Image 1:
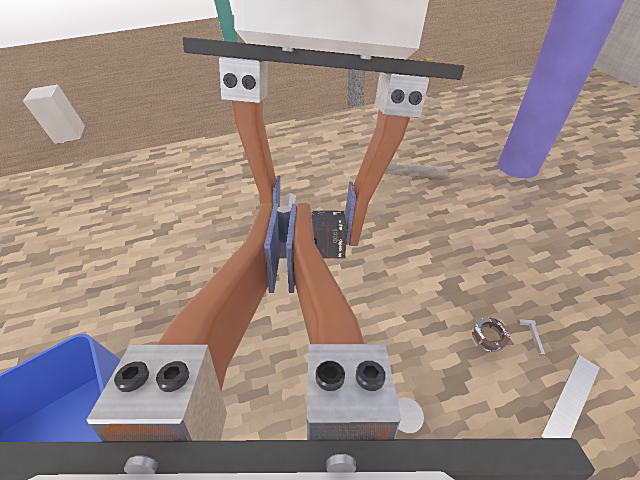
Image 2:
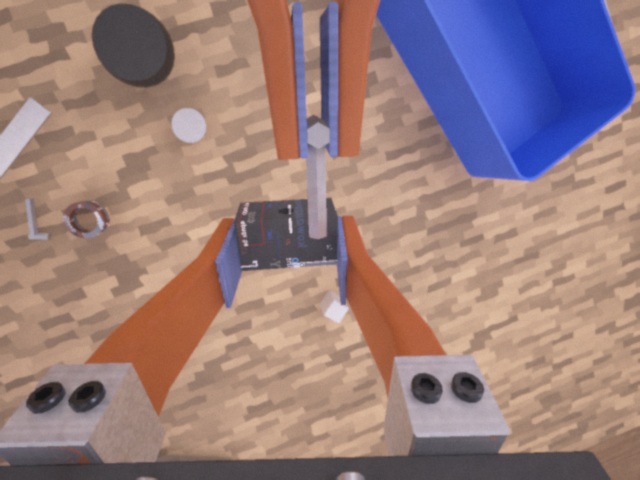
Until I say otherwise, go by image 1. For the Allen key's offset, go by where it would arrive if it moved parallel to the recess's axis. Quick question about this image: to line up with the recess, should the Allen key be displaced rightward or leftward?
It should be displaced rightward.
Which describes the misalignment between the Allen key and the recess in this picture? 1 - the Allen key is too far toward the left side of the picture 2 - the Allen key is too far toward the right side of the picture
1
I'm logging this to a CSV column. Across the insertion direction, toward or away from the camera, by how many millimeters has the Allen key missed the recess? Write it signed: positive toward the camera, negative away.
27.4
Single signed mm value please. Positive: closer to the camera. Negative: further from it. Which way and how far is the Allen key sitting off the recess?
27.4
